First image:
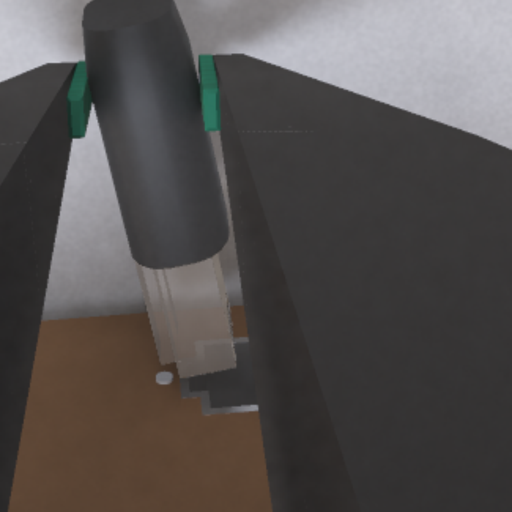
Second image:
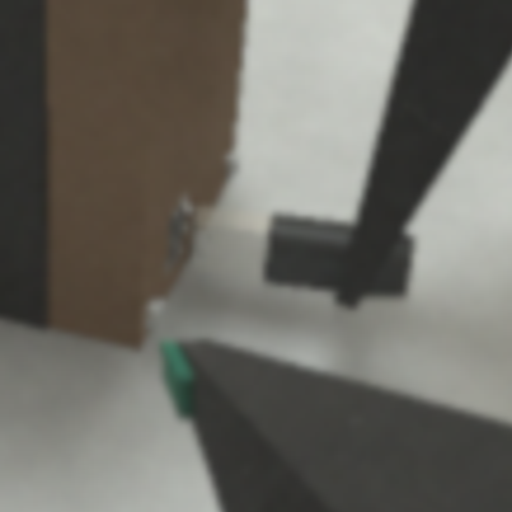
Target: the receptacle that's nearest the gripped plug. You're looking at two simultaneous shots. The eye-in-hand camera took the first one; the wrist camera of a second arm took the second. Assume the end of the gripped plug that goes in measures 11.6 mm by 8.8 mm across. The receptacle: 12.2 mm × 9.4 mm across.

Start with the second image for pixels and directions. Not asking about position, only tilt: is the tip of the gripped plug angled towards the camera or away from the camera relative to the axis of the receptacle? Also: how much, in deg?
towards, 7°
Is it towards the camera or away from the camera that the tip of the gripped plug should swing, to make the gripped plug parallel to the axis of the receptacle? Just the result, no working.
away
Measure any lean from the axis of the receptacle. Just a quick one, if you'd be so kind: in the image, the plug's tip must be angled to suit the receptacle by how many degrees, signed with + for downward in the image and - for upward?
-5°
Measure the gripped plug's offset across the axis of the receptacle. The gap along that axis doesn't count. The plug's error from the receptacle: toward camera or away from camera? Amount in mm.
Away from camera, 4 mm.
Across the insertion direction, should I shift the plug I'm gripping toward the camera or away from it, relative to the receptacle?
I should shift it toward the camera.
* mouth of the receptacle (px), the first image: [237, 373]
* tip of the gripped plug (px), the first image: [206, 344]
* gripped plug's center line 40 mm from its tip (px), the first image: [133, 36]
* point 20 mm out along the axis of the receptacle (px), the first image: [231, 223]
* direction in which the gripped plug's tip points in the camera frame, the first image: [0.19, 0.92, 0.33]
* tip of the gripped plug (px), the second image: [193, 237]
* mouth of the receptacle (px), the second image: [175, 235]
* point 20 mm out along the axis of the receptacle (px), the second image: [272, 258]
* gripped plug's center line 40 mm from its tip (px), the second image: [392, 264]
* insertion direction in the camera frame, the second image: [-0.94, -0.23, 0.27]
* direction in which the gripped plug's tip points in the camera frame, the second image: [-0.98, -0.14, 0.15]
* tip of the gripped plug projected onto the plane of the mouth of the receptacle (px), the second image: [180, 234]
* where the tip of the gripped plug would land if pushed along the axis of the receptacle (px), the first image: [207, 364]
